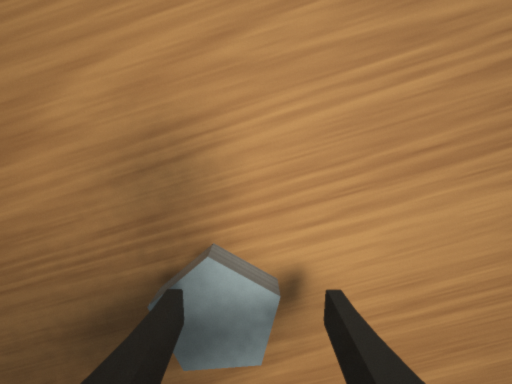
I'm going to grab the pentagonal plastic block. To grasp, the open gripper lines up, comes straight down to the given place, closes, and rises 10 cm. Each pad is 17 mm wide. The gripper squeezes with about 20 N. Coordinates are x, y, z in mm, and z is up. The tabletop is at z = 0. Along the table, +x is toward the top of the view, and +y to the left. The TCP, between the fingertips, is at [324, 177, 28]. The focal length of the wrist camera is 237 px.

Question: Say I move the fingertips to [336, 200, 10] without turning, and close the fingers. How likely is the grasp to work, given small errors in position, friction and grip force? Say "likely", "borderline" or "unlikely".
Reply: unlikely

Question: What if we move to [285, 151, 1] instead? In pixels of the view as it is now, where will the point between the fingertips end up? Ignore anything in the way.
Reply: [299, 335]

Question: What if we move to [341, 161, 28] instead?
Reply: [292, 268]

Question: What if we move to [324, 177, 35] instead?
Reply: [254, 317]

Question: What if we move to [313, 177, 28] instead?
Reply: [254, 328]
